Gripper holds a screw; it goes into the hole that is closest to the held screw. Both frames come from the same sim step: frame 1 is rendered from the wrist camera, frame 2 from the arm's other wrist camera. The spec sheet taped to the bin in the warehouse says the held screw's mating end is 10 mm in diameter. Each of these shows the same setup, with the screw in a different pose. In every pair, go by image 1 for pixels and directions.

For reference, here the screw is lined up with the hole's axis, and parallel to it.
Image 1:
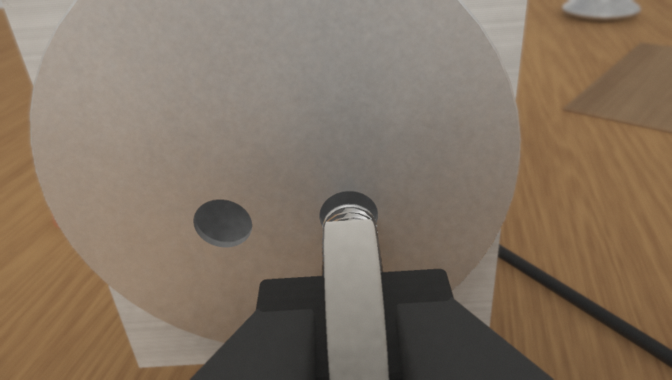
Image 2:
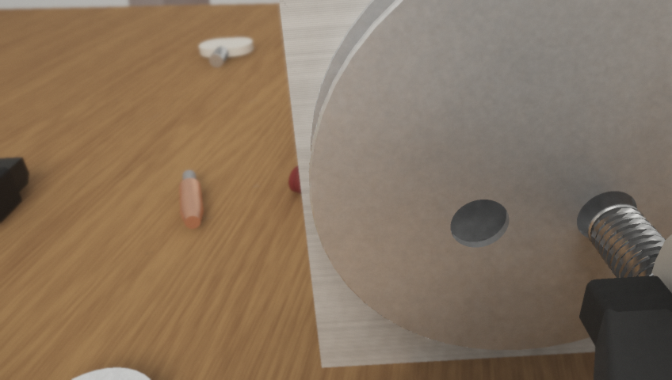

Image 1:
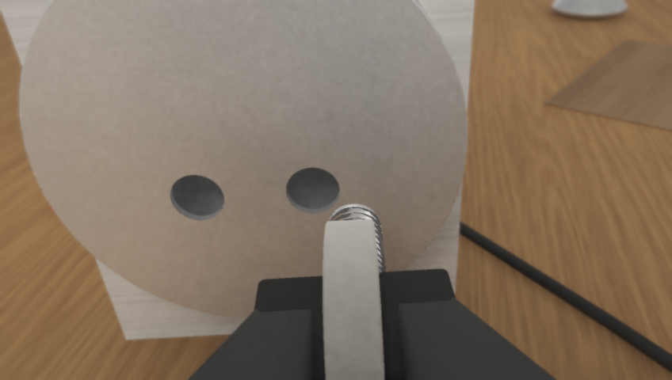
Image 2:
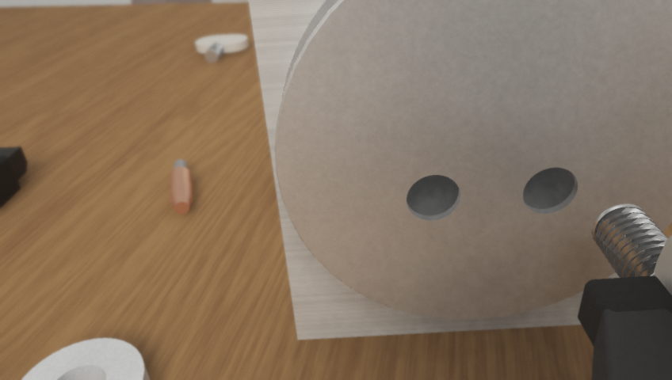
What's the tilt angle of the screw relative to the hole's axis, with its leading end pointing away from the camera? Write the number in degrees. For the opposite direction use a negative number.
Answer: 0

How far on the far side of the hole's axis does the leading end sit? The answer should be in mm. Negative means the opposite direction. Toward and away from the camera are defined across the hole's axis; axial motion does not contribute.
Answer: -1
